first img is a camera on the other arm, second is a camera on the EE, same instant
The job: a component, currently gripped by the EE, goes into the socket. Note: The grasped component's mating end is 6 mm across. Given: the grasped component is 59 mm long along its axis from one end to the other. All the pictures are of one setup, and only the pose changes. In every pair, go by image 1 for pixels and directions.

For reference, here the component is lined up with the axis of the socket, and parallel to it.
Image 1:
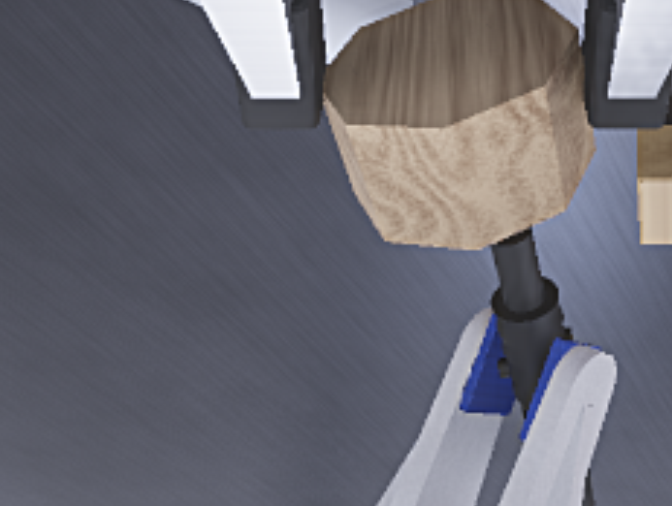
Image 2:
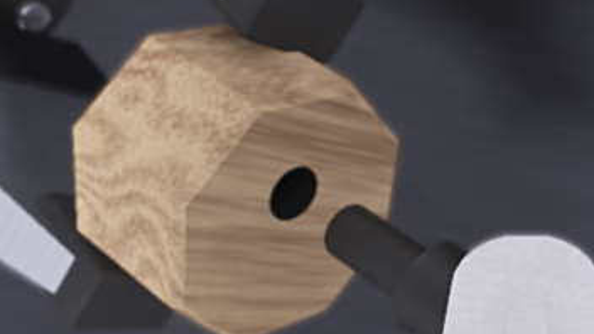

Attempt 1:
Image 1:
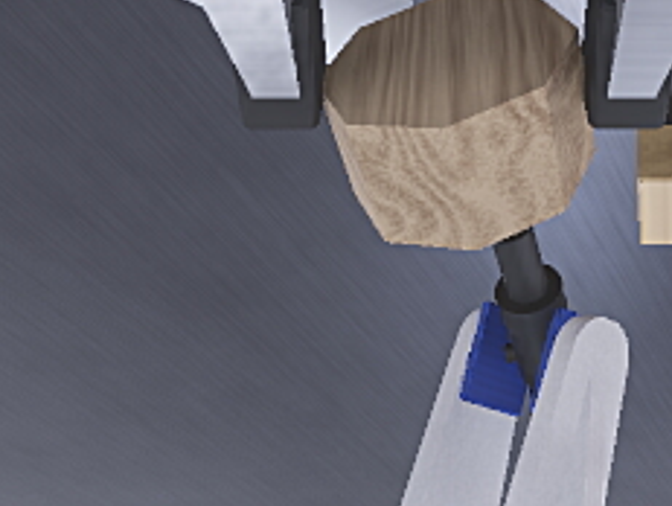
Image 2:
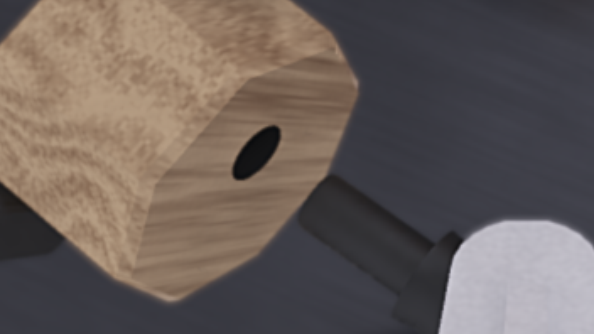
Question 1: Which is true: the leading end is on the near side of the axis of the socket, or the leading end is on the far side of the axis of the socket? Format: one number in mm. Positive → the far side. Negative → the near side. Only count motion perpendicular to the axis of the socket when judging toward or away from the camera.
0.0

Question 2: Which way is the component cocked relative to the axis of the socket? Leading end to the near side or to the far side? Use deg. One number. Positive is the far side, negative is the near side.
-5

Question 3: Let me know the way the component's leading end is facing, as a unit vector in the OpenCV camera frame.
[-0.25, -0.63, -0.73]

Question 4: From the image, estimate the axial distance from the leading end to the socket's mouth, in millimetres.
7.4 mm

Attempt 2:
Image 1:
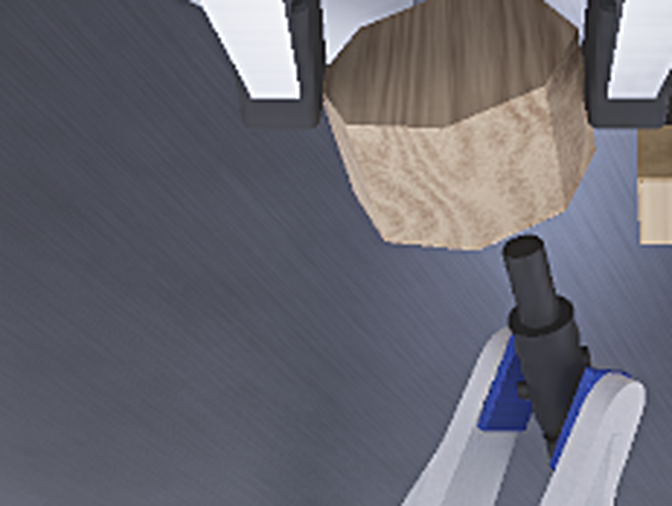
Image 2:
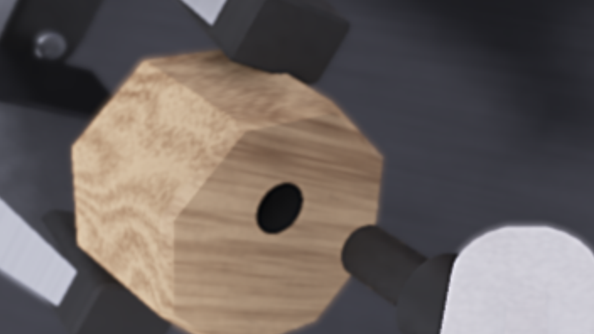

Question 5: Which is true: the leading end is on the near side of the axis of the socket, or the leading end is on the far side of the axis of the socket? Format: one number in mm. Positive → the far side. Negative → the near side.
1.2

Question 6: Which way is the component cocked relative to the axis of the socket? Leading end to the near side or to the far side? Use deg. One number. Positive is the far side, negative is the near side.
7

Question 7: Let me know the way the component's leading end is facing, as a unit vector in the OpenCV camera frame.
[-0.25, -0.77, -0.59]

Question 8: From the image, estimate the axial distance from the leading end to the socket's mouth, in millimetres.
12.1 mm

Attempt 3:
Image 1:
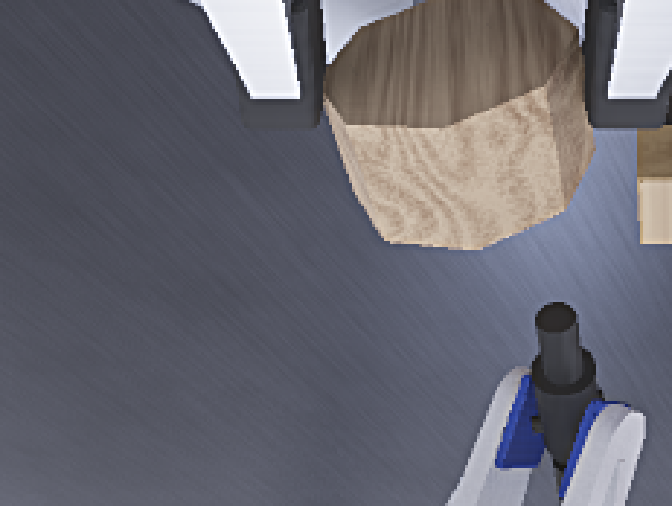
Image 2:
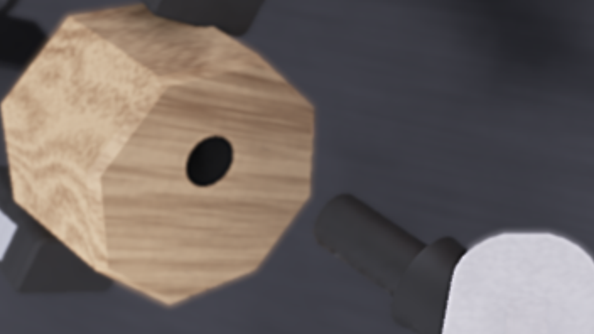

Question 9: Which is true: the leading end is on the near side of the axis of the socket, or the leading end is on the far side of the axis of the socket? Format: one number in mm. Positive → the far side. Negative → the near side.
-3.4

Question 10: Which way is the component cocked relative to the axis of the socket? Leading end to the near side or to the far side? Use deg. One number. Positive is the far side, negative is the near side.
-7

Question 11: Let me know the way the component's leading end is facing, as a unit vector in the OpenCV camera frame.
[-0.17, -0.62, -0.77]

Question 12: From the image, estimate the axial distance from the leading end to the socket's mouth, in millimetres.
22.5 mm

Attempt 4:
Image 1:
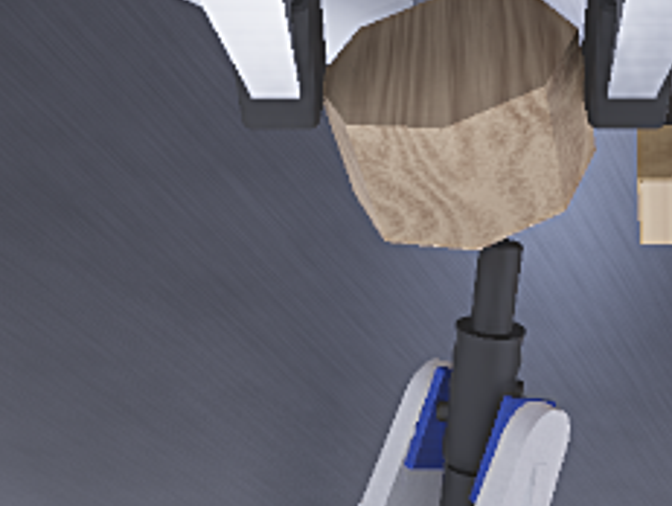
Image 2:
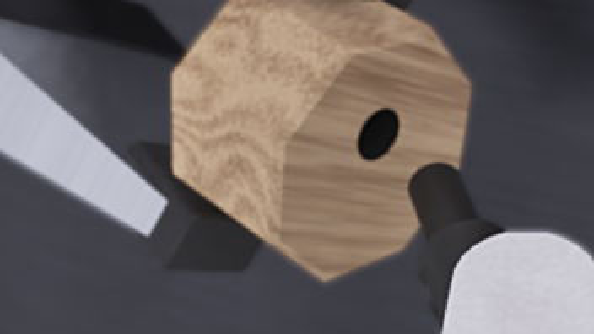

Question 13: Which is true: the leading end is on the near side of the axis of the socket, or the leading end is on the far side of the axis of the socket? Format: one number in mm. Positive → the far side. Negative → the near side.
0.0

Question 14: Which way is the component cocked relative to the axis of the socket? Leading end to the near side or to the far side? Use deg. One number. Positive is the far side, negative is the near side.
23

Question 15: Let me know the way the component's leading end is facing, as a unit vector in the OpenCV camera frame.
[0.11, -0.93, -0.35]

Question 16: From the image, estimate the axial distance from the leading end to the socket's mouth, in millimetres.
9.8 mm

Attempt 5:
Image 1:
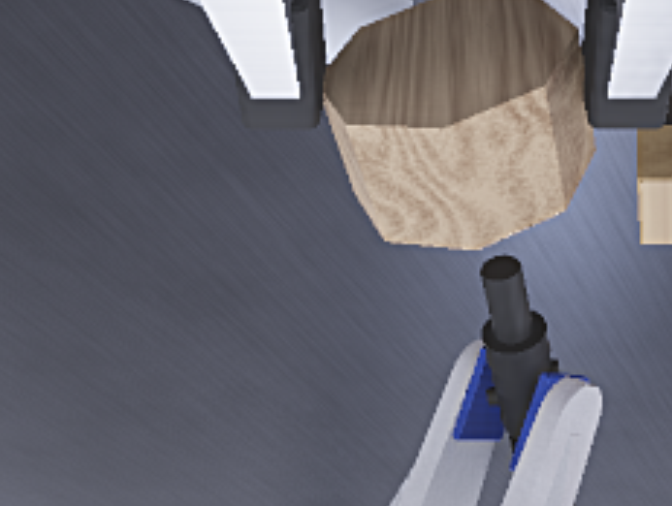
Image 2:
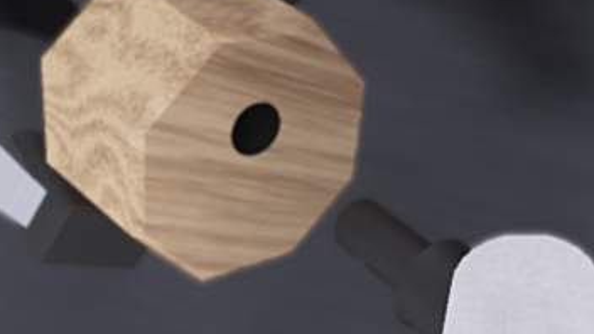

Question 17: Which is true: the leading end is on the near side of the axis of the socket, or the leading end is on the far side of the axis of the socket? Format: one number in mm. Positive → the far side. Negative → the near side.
2.4

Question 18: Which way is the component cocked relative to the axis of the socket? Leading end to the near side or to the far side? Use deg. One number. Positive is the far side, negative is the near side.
1

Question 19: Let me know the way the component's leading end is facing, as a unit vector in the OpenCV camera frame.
[-0.19, -0.72, -0.67]

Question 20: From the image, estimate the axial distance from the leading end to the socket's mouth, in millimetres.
16.0 mm
